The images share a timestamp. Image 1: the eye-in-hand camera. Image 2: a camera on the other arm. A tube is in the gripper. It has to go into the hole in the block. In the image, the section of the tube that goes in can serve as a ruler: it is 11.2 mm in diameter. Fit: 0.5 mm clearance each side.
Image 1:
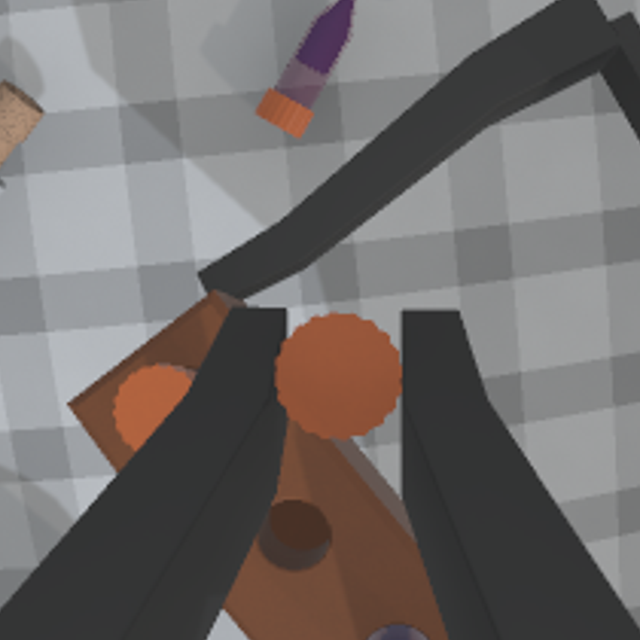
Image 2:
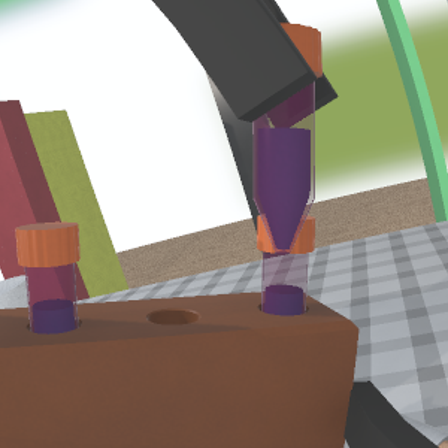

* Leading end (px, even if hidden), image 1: (353, 369)
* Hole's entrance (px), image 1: (292, 535)
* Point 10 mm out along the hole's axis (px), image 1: (286, 546)
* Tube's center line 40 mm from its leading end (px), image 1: (338, 376)
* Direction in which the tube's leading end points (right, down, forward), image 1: [0.00, 0.22, 0.97]
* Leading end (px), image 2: (282, 252)
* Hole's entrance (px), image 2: (173, 316)
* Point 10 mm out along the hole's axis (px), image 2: (172, 274)
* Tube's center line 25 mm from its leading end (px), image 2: (283, 114)
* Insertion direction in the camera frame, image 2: [0.01, 0.96, 0.27]
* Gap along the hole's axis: 18.9 mm
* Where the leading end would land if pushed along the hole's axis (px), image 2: (278, 349)
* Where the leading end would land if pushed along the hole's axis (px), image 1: (358, 367)
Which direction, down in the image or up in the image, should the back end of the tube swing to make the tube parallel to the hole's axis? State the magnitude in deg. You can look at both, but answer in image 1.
0.0 degrees
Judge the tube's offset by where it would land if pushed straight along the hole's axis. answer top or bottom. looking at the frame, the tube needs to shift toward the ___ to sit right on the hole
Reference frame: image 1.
bottom
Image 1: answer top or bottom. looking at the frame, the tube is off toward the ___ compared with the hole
top
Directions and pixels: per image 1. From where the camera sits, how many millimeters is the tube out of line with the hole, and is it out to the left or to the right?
10.8 mm, to the right
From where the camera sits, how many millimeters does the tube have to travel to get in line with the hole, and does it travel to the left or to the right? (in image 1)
10.8 mm, to the left
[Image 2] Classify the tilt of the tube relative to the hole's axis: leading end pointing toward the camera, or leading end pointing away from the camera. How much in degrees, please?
0.0 degrees
